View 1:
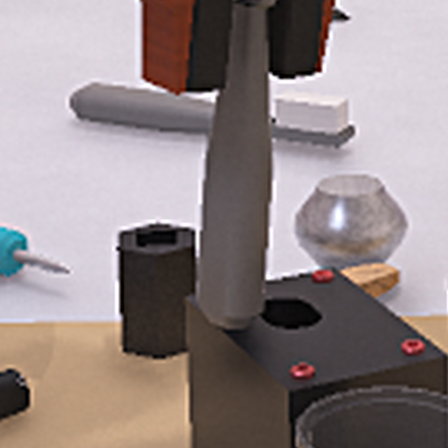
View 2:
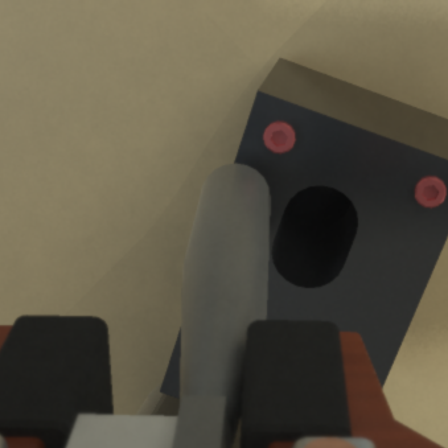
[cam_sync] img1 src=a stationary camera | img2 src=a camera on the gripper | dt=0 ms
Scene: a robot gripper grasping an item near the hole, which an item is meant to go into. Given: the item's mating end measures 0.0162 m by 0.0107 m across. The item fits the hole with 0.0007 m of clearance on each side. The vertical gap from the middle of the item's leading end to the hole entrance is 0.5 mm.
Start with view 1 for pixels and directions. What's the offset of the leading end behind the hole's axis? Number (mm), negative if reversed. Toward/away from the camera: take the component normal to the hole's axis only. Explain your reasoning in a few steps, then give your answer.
View 1: leading end at (228, 321), hole at (288, 313)
View 2: leading end at (236, 205), hole at (314, 238)
Let g be the gap along the axis, d the offset away from view 1's camera, and s the offset to the right in view 1
s ≈ -12.8 mm
In view 1 it looks -1.4 mm out along the axis: 0.92 g + 0.4 d + 0.01 s = -1.4
In view 2 it looks -2.7 mm out along the axis: 0.31 g - 0.81 d + 0.51 s = -2.7
Solving: g = 0.6 mm, d = -4.5 mm
Final answer: -4.5
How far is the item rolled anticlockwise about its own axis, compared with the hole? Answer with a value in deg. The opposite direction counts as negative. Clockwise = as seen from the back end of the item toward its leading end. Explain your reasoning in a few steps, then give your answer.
Across its leading end, its midline runs from (216, 324) to (239, 318)
Matched to the hole, that would run from (214, 323) to (242, 320)
So it's rolled about 17° anticlockwise
Final answer: 17
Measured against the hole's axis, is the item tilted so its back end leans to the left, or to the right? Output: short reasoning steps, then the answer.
Leading end at (228, 321)
50 mm back along its center line: (243, 97)
If it were straight, that would be at (220, 98)
The difference has a component of 23.3 px to the right
At about 4.92 px/mm, that's 23.3 / 4.92 = 4.7 mm
Its back end leans asin(4.7 / 50) = 5° that way, so its leading end points to the left
Final answer: right
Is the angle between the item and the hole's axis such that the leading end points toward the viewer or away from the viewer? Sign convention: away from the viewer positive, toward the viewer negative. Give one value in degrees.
-1
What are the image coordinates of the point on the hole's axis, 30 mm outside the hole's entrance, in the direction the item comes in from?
(285, 182)
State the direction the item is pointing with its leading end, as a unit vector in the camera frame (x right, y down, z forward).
[-0.11, 0.95, 0.29]
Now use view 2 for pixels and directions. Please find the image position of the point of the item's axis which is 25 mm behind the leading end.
(228, 263)
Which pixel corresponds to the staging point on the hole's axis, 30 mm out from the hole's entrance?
(301, 306)
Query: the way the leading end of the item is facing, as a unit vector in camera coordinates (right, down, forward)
[-0.01, -0.43, 0.90]
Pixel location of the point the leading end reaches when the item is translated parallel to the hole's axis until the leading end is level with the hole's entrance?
(237, 205)
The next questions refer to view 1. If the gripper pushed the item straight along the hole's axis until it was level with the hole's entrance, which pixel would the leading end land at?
(228, 323)
